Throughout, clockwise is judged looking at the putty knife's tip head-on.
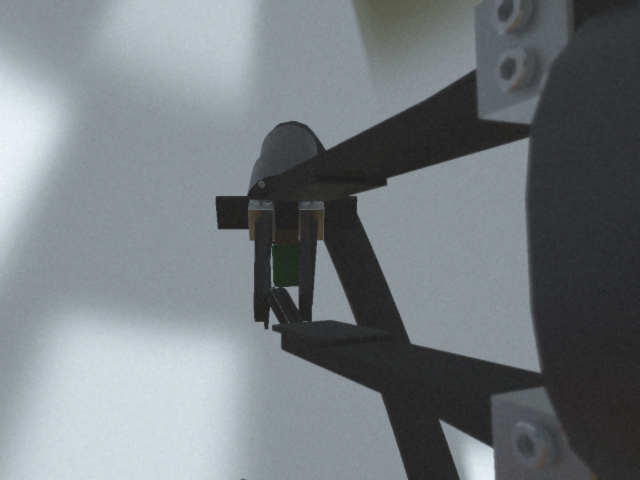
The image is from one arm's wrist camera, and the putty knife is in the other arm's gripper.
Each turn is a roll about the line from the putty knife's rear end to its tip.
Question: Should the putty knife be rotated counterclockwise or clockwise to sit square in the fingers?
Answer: clockwise

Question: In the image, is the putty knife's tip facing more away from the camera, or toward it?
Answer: toward
